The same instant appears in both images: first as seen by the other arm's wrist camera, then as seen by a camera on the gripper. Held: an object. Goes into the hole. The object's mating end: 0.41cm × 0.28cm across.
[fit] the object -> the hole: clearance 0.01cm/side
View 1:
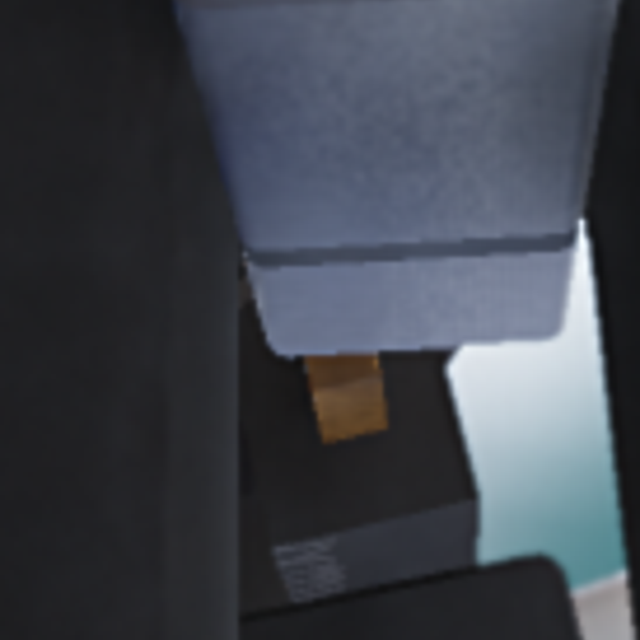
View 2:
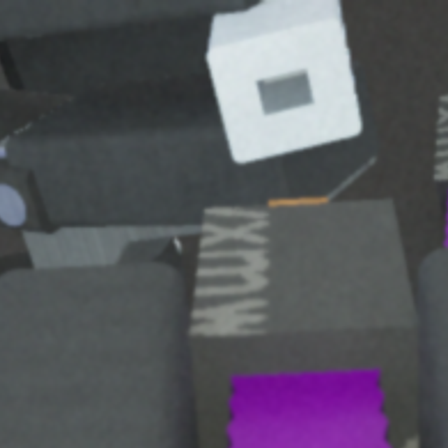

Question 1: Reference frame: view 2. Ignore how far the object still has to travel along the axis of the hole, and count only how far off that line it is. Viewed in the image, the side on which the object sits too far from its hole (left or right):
Right
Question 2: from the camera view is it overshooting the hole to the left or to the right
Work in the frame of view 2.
to the right
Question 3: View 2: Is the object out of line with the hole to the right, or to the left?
right
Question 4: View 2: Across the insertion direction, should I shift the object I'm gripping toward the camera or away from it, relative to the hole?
I should shift it toward the camera.
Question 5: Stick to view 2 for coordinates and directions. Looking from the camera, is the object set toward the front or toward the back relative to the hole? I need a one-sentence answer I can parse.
It is set toward the back.
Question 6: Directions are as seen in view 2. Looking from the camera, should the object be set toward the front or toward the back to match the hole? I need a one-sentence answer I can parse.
It should be set toward the front.
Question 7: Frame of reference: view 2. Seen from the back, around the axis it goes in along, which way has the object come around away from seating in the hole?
Clockwise
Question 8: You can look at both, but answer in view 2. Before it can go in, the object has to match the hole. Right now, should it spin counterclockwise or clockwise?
counterclockwise
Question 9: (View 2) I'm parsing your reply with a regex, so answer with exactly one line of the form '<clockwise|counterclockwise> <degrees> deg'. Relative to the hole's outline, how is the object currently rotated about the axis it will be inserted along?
clockwise 11 deg
